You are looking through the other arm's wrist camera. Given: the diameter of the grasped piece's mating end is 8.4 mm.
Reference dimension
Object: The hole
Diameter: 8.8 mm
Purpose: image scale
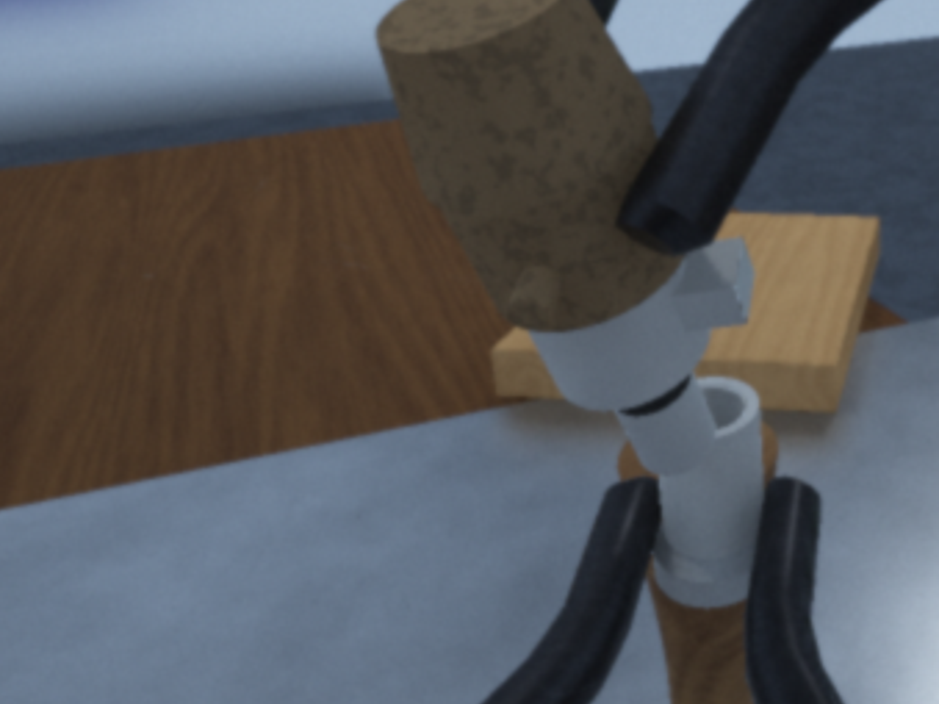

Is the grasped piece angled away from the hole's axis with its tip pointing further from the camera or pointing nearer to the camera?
further
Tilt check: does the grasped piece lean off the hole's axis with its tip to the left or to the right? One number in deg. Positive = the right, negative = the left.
13
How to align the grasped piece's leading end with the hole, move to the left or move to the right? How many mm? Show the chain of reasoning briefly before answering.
Tip at (678, 443), hole at (706, 406)
Gap along the axis ≈ 2.2 mm
Pushed straight in, it lands at (680, 460)
Its miss has a component of 30.5 px to the left
Scale that way ≈ 9.19 px/mm
Offset = 30.5 / 9.19 = 3.3 mm
=> 3.3 mm right
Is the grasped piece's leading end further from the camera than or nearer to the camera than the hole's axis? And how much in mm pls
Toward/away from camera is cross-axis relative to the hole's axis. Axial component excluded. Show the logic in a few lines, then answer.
Tip at (678, 443), hole at (706, 406)
Gap along the axis ≈ 2.2 mm
Pushed straight in, it lands at (680, 460)
Its miss has a component of 48.9 px nearer to the camera
Scale that way ≈ 5.41 px/mm
Offset = 48.9 / 5.41 = 9.0 mm
=> 9.0 mm nearer
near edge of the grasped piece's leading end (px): (682, 473)
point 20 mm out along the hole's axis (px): (695, 251)
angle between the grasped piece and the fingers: 68°
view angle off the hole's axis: 56°
